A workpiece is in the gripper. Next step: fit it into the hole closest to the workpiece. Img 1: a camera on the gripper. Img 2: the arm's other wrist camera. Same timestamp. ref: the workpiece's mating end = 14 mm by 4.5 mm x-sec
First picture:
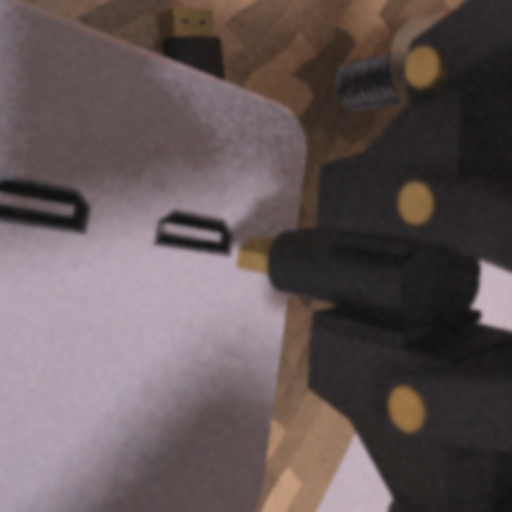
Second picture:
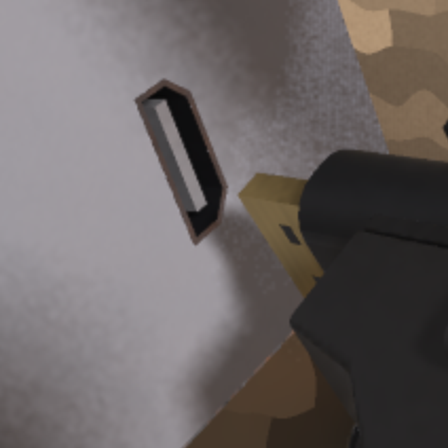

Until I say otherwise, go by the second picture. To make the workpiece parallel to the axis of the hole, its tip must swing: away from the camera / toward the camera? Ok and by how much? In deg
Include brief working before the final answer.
Tip at (288, 234)
10 mm back along its center line: (370, 250)
If it were straight, that would be at (378, 244)
The difference has a component of 6.1 px toward the camera
At about 7.58 px/mm, that's 6.1 / 7.58 = 0.8 mm
Its tail end leans asin(0.8 / 10) = 5° that way, so its tip points away from the camera
Answer: toward, 5°

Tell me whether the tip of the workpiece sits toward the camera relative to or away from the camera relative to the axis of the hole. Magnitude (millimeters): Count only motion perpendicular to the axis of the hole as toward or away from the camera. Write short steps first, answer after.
The second picture: tip at (288, 234), hole at (187, 156)
The first picture: tip at (271, 249), hole at (197, 232)
Let g be the gap along the axis, d the offset away from the second picture's camera, and s the offset downward in the second picture
s ≈ 6.0 mm
In the second picture it looks 9.3 mm out along the axis: 0.68 g + 0.74 d - 0.03 s = 9.3
In the first picture it looks 2.2 mm across the axis (down is positive): -0.72 d + 0.7 s = 2.2
Solving: g = 10.9 mm, d = 2.8 mm
Answer: away, 2.8 mm

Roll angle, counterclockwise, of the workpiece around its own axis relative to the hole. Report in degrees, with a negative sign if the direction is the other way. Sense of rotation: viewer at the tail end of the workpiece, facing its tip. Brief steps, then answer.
Across its tip, its midline runs from (273, 253) to (304, 215)
Matched to the hole, that would run from (271, 249) to (306, 219)
So it's rolled about 11° counterclockwise
Answer: 11

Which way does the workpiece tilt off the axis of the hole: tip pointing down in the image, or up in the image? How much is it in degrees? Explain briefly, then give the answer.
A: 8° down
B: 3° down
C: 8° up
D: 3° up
Tip at (288, 234)
10 mm back along its center line: (370, 250)
If it were straight, that would be at (378, 244)
The difference has a component of 7.0 px down in the image
At about 12.46 px/mm, that's 7.0 / 12.46 = 0.6 mm
Its tail end leans asin(0.6 / 10) = 3° that way, so its tip points up in the image
Answer: D

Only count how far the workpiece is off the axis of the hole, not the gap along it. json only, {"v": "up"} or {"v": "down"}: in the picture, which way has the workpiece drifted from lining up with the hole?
{"v": "down"}

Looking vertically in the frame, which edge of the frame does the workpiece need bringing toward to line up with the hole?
The top edge

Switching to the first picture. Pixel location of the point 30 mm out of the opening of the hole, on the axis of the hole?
(335, 236)

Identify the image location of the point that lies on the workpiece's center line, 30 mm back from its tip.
(425, 278)

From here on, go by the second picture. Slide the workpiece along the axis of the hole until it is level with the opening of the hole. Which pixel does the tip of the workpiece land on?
(200, 224)

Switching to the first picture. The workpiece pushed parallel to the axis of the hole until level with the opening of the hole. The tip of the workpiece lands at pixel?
(225, 246)

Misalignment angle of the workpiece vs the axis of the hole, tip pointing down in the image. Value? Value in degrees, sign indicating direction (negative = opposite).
-6

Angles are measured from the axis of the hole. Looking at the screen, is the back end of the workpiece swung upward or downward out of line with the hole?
downward
